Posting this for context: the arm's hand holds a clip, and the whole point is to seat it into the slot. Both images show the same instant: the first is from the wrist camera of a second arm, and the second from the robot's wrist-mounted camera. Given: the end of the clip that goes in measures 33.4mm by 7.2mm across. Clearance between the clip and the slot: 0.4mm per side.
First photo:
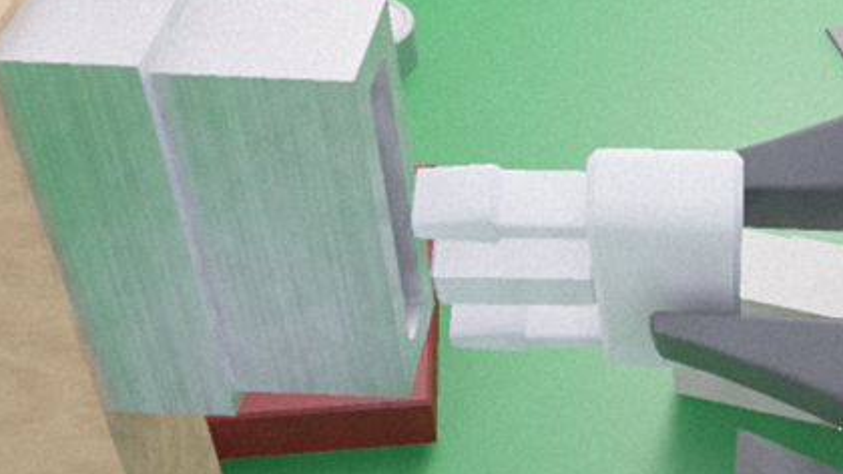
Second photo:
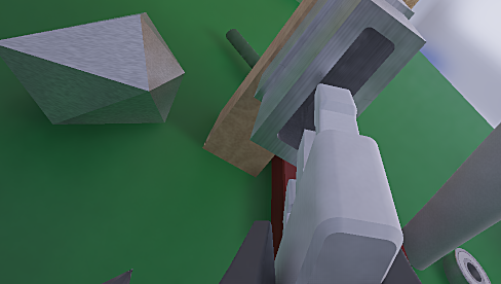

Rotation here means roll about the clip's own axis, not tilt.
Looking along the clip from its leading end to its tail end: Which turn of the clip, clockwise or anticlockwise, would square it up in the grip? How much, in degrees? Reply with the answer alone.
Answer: clockwise, 15°
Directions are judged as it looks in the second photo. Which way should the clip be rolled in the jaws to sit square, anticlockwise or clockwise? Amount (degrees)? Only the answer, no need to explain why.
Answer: anticlockwise, 15°
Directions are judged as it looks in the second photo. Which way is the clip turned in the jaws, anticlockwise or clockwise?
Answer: clockwise
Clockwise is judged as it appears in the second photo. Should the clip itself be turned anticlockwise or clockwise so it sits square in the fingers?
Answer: anticlockwise
